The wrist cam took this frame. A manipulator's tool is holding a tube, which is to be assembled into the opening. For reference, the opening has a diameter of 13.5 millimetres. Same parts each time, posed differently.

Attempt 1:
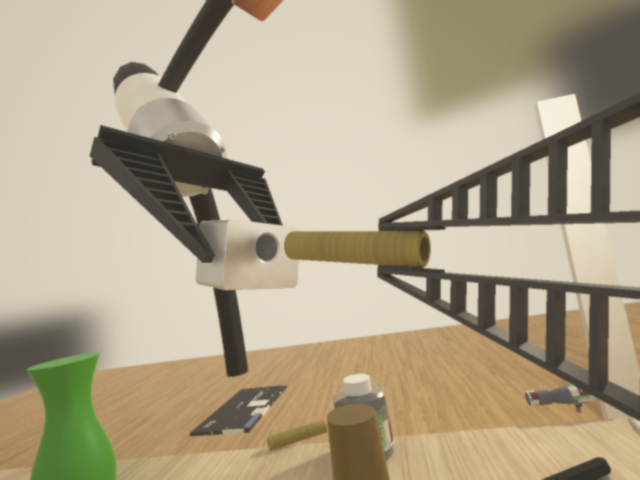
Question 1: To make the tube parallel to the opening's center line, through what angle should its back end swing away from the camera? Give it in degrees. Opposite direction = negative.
-7

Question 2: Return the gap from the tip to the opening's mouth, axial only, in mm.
15 mm

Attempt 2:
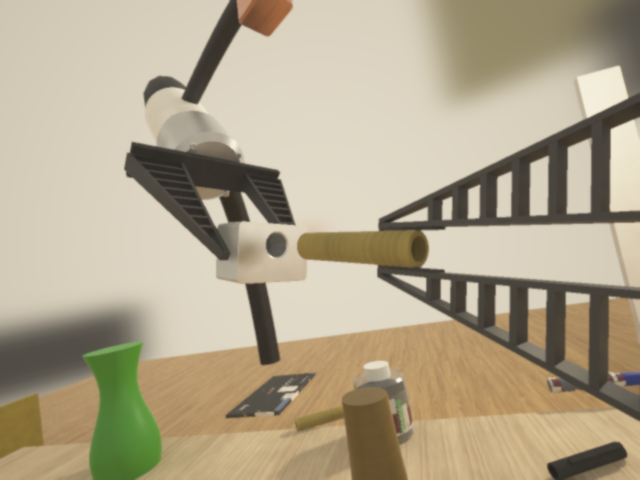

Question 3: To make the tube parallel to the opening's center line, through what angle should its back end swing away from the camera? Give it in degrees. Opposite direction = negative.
0

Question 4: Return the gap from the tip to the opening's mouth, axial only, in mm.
27 mm

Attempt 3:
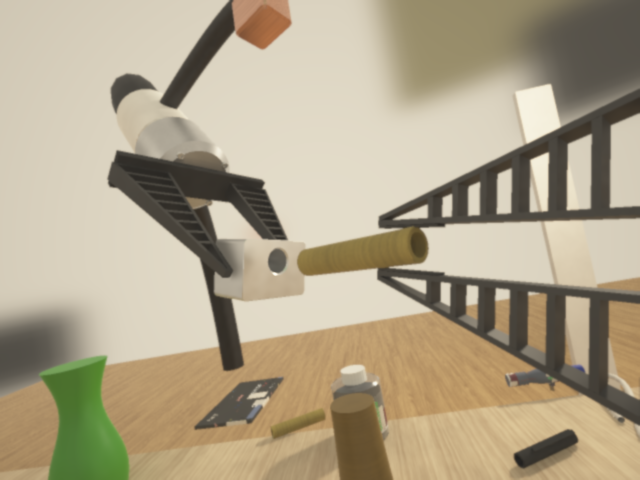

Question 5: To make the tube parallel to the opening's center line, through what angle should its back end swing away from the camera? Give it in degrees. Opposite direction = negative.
8

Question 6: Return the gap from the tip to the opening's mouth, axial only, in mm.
27 mm

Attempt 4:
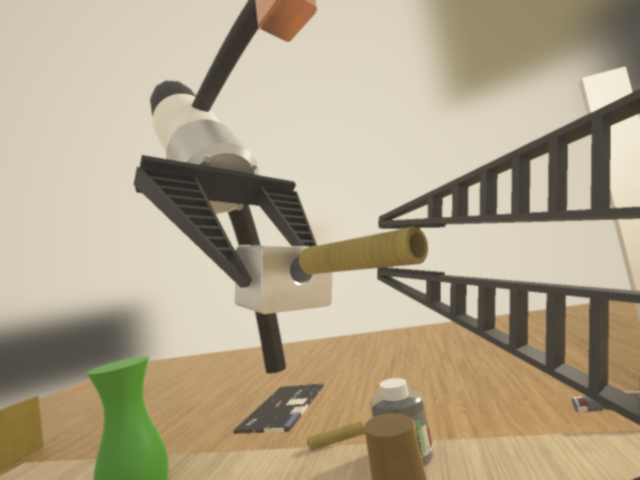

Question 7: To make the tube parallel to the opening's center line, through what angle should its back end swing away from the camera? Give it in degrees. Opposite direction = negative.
3

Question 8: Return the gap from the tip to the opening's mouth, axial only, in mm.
6 mm

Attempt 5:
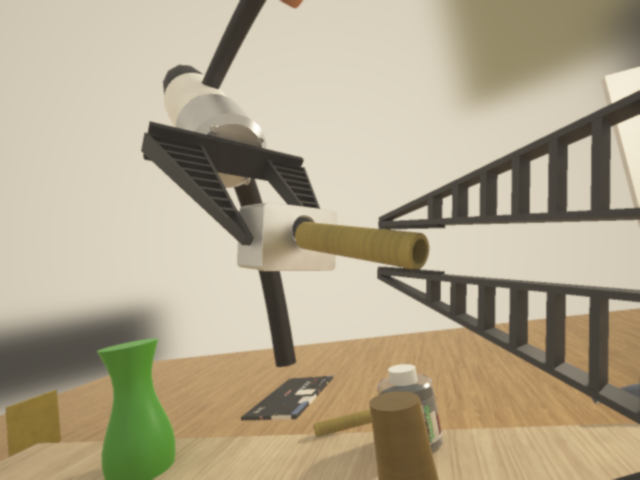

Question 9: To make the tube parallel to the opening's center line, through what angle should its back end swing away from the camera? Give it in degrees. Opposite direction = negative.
-4

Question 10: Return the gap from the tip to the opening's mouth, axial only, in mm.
4 mm

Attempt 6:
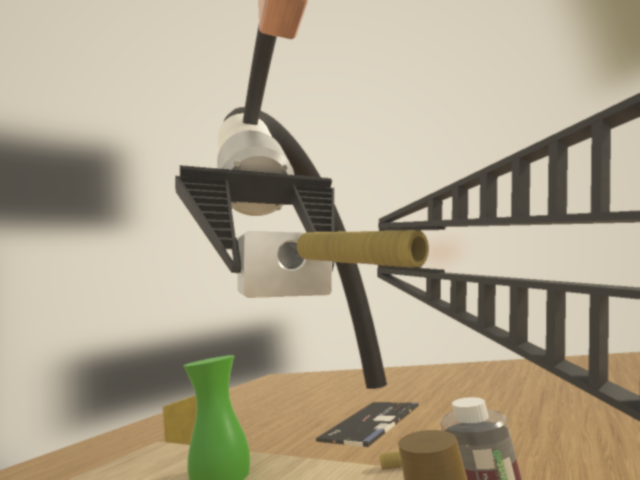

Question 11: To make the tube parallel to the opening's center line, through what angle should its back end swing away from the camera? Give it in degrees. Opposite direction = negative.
-20

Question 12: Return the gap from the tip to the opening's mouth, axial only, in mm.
4 mm

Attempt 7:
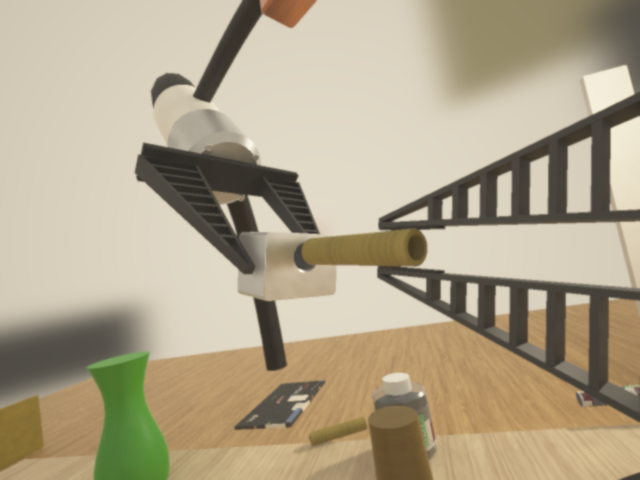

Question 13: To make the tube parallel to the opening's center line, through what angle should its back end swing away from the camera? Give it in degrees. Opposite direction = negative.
4

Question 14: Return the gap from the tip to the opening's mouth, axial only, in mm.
3 mm
